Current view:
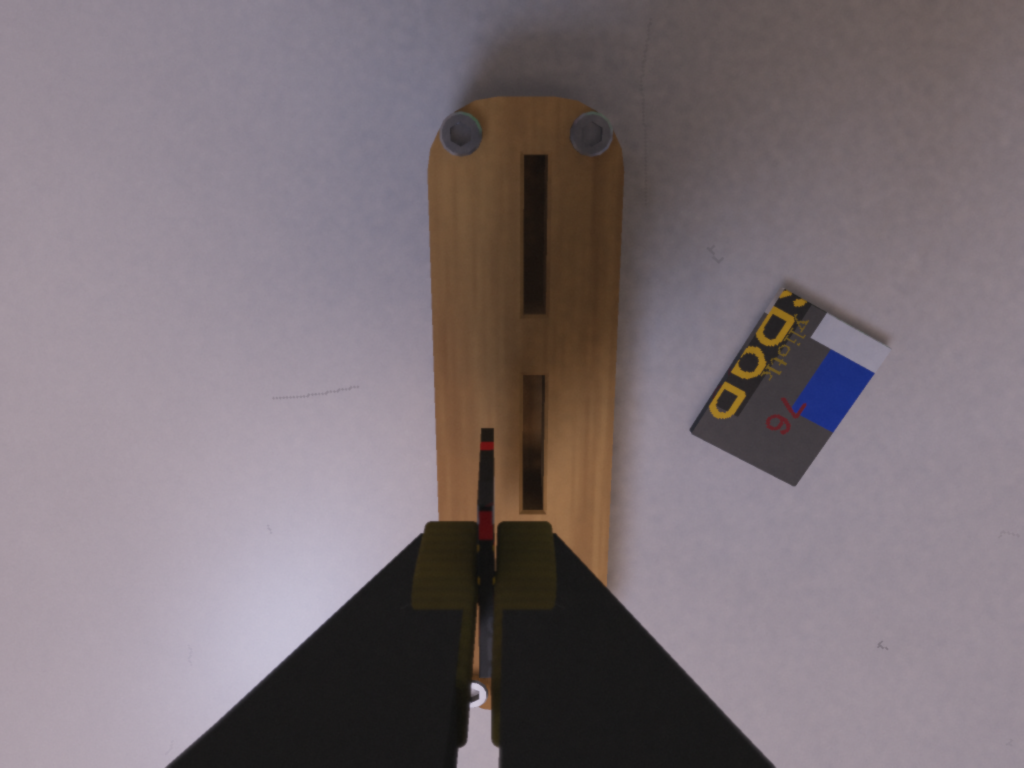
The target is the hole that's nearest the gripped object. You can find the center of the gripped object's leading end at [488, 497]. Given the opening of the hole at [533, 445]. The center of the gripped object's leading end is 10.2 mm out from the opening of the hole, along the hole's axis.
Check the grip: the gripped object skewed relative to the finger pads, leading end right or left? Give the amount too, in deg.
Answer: 1° left

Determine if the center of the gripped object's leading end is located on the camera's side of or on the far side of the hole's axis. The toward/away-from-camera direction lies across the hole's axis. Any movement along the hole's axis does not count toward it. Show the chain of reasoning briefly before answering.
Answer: Leading end at [488, 497], hole at [533, 445]
Gap along the axis ≈ 10.2 mm
Pushed straight in, it lands at [489, 471]
Its miss has a component of 26.3 px away from the camera
Scale that way ≈ 5.21 px/mm
Offset = 26.3 / 5.21 = 5.0 mm
Final answer: far side

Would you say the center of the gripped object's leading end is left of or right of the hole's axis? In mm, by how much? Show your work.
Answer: Leading end at [488, 497], hole at [533, 445]
Gap along the axis ≈ 10.2 mm
Pushed straight in, it lands at [489, 471]
Its miss has a component of 43.6 px left
Scale that way ≈ 5.64 px/mm
Offset = 43.6 / 5.64 = 7.7 mm
Final answer: 7.7 mm left

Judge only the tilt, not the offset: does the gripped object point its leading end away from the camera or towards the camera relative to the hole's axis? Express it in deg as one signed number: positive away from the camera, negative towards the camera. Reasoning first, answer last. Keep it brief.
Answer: If it were straight, the gripped object would be seen about 26° from end-on
It's seen about 22° from end-on
Its tail end leans 26 - 22 = 4° towards the camera, so its leading end points away from the camera
Final answer: 4

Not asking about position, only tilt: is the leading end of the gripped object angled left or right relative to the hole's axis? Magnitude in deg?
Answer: 1° left

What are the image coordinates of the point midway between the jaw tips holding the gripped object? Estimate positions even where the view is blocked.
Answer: [488, 546]

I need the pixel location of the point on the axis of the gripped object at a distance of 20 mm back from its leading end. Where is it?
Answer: [487, 551]

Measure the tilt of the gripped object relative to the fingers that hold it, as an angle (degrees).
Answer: 4

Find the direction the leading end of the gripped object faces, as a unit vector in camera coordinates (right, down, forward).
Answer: [-0.02, -0.24, 0.97]

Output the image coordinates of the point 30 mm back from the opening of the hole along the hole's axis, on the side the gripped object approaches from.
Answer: [539, 526]

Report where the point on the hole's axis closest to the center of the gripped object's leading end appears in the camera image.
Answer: [535, 469]
